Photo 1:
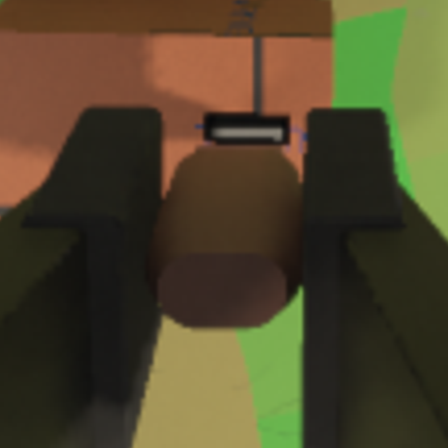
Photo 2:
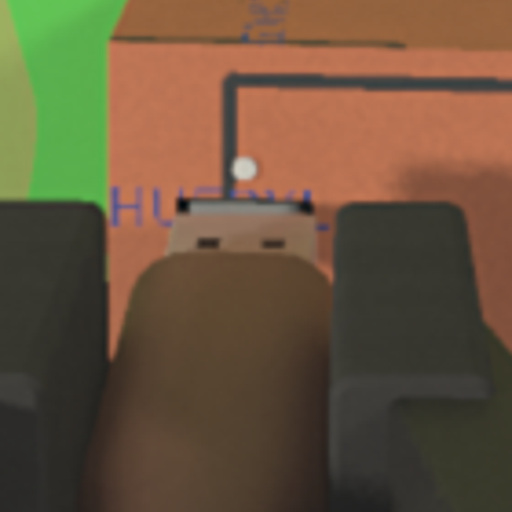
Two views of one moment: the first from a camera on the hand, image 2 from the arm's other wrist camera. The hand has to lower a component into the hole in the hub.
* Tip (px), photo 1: [240, 160]
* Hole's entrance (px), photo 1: [247, 128]
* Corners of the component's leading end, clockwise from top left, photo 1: [195, 144], [284, 144], [284, 176], [196, 176]
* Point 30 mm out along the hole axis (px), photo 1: [233, 217]
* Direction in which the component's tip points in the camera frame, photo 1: [-0.02, -0.11, 0.99]
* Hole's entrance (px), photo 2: [244, 223]
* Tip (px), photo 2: [246, 236]
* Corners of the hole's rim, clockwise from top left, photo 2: [174, 196], [313, 199], [312, 250], [174, 247]
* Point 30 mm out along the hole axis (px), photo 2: [222, 366]
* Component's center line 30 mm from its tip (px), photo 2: [214, 431]
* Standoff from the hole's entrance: 7.7 mm
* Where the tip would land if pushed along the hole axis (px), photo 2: [250, 205]
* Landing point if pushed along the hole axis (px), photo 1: [243, 140]

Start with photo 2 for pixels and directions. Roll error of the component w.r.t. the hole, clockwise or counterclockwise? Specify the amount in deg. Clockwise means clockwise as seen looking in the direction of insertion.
Counterclockwise, 1 degree

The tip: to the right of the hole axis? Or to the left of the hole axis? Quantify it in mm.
Right, 0.3 mm

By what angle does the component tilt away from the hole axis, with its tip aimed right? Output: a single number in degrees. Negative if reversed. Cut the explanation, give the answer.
0

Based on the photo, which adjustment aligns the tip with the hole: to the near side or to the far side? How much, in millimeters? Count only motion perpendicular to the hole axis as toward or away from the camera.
Far side, 1.8 mm

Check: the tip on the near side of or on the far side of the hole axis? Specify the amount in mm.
Near side, 1.8 mm

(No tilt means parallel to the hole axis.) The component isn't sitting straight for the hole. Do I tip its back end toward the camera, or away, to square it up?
Toward

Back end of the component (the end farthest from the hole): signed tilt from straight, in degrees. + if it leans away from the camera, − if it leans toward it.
6°

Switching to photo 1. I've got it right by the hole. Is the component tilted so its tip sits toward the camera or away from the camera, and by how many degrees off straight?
Tip away from the camera, 6°

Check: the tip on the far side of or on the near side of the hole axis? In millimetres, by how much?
Far side, 1.8 mm

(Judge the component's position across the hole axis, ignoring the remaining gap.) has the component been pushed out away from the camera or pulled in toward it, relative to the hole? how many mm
pushed out away from the camera, 1.8 mm
